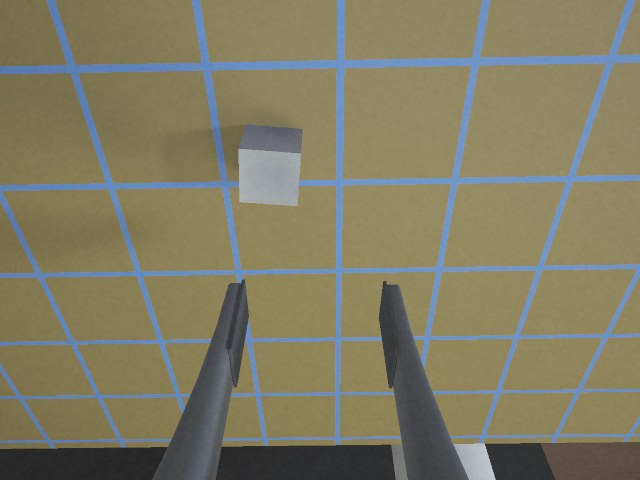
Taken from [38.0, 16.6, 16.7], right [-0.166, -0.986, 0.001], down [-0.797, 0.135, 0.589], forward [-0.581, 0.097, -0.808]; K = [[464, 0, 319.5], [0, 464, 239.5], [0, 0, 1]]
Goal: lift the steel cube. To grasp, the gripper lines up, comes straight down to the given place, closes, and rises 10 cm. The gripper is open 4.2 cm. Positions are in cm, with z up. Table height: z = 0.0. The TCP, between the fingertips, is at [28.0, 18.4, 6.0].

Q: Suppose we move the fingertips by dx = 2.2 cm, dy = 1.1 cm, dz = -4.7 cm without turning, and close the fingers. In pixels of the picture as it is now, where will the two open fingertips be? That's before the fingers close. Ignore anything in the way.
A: [219, 171] and [333, 172]

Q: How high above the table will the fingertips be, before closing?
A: 1.3 cm

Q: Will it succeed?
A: Yes.

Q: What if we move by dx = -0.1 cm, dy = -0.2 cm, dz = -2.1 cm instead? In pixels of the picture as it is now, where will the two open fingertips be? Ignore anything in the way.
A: [260, 258] and [379, 259]

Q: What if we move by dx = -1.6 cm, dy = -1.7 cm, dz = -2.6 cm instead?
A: [309, 276] and [421, 277]

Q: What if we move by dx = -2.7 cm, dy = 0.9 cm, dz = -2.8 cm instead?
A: [252, 302] and [357, 303]

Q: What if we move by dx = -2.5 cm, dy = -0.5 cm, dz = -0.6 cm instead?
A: [281, 335] and [399, 336]

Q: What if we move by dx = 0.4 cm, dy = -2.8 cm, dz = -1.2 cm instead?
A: [332, 252] and [461, 254]

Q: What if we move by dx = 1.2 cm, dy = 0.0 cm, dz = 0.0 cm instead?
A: [236, 268] and [377, 269]

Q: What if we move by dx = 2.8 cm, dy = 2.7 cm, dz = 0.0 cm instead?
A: [128, 238] and [275, 239]
